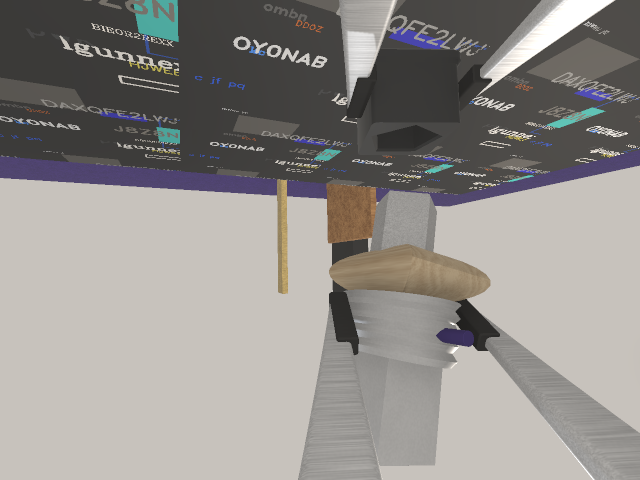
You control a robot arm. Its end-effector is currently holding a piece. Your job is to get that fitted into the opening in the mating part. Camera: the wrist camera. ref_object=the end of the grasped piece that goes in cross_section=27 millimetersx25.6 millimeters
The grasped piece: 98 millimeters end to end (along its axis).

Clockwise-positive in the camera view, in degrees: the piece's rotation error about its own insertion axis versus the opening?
22°
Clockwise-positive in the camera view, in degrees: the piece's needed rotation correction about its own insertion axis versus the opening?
-22°
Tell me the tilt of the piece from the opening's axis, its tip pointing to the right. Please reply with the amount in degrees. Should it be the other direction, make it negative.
8
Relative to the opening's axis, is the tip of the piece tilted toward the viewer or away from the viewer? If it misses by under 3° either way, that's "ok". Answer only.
Away
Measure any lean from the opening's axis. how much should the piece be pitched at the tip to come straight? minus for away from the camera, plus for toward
+12°
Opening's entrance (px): (403, 140)
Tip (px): (407, 202)
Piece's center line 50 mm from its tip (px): (394, 315)
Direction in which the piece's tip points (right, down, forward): [0.17, -0.95, 0.24]
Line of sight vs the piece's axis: 67°
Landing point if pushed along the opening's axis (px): (404, 140)
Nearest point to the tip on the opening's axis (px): (406, 202)
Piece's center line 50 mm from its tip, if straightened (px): (411, 316)
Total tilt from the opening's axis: 15°
